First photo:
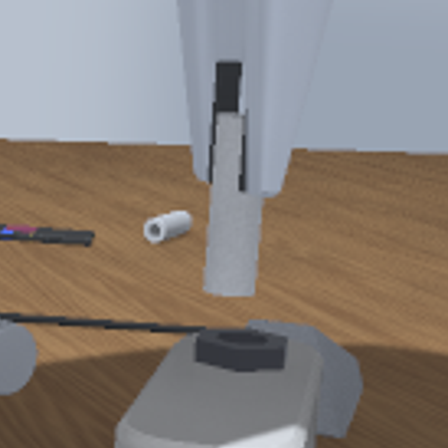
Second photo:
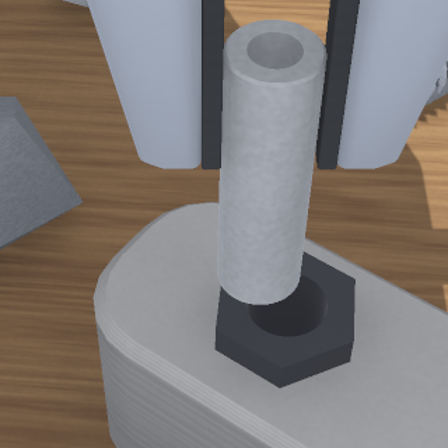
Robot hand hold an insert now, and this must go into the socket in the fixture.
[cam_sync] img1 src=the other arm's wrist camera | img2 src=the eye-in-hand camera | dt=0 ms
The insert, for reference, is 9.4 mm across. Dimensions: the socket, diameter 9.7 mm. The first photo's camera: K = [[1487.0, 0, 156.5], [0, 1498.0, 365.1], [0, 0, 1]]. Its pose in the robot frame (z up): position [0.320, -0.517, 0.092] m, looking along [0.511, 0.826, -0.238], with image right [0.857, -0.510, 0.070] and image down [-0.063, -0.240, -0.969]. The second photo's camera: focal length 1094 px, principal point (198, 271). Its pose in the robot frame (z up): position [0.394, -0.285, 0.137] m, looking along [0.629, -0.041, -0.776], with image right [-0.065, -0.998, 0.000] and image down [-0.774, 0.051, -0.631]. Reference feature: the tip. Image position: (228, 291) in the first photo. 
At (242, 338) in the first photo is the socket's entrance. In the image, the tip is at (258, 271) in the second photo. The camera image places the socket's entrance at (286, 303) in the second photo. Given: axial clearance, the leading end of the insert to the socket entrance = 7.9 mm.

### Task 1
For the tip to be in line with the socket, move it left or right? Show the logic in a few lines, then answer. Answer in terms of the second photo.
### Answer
Tip at (258, 271), socket at (286, 303)
Gap along the axis ≈ 7.9 mm
Pushed straight in, it lands at (255, 313)
Its miss has a component of 30.0 px left
Scale that way ≈ 8.48 px/mm
Offset = 30.0 / 8.48 = 3.5 mm
So: Right
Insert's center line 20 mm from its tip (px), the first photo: (238, 180)
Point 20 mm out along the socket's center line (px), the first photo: (252, 228)
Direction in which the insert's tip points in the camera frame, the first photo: [-0.07, 0.97, 0.24]
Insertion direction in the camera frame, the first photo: [-0.07, 0.97, 0.24]
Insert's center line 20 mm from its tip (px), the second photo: (268, 143)
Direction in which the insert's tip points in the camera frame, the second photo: [0.00, 0.63, 0.78]
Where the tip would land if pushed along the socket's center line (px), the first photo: (225, 333)
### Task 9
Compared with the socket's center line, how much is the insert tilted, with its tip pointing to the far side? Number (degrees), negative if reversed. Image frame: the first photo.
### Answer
0
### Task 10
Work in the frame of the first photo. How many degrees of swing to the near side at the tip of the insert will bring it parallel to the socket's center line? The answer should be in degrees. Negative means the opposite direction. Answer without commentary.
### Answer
0
